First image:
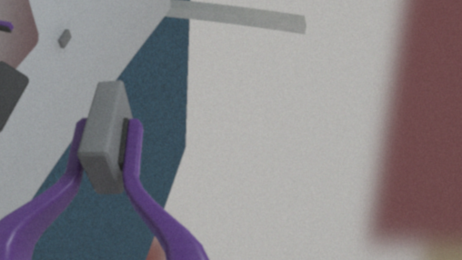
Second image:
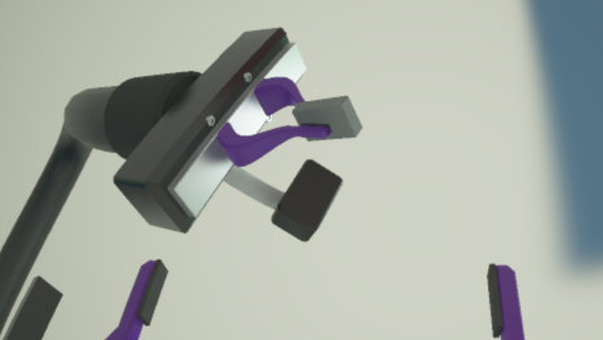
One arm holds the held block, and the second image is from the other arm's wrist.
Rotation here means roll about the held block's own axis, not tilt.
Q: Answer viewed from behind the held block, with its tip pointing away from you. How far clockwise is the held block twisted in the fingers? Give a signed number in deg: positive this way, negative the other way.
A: -5
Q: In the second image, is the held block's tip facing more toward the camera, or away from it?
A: Toward
